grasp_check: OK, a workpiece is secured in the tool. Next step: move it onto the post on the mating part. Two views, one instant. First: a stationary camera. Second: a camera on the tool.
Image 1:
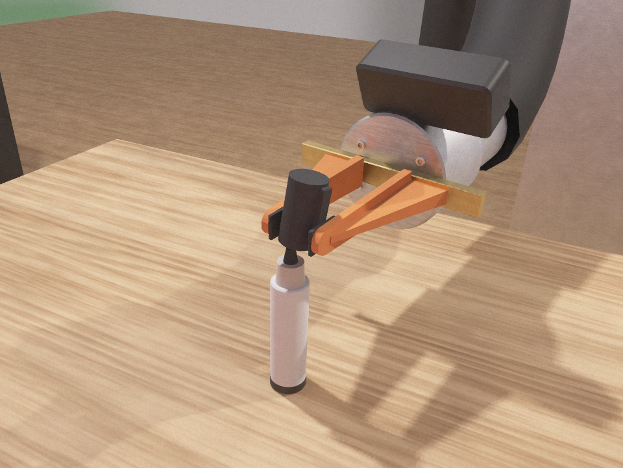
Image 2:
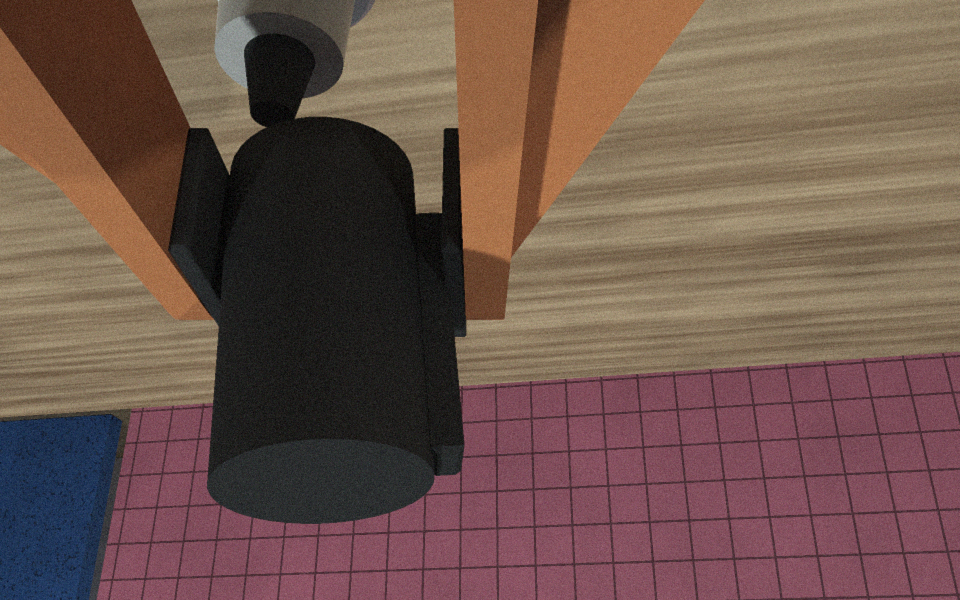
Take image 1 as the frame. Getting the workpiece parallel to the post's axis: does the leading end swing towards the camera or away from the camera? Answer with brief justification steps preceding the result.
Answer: If it were straight, the workpiece would be seen about 60° from end-on
It's seen about 62° from end-on
Its tail end leans 62 - 60 = 2° away from the camera, so its leading end points towards the camera
So: away
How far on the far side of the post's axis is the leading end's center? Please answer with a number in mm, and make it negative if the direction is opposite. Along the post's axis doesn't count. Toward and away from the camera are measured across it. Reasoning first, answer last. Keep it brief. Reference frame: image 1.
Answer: Image 1: leading end at (297, 241), post at (290, 247)
Image 2: leading end at (323, 178), post at (272, 115)
Let g be the gap along the axis, d the offset away from image 1's camera, and s the offset to the right in image 1
s ≈ 2.6 mm
In image 1 it looks 2.6 mm out along the axis: 0.86 g + 0.5 d = 2.6
In image 2 it looks 4.9 mm out along the axis: 0.8 g - 0.36 d - 0.49 s = 4.9
Solving: g = 5.7 mm, d = -4.6 mm
So: -4.6
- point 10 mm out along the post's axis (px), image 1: (291, 227)
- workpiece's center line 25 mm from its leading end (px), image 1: (307, 187)
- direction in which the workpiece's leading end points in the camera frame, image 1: [-0.17, 0.88, 0.45]
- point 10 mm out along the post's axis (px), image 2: (260, 206)
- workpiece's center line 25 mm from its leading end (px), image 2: (323, 426)
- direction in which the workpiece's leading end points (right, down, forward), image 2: [-0.09, -0.84, 0.54]
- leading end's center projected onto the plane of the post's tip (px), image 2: (328, 128)
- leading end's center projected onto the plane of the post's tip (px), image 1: (296, 253)
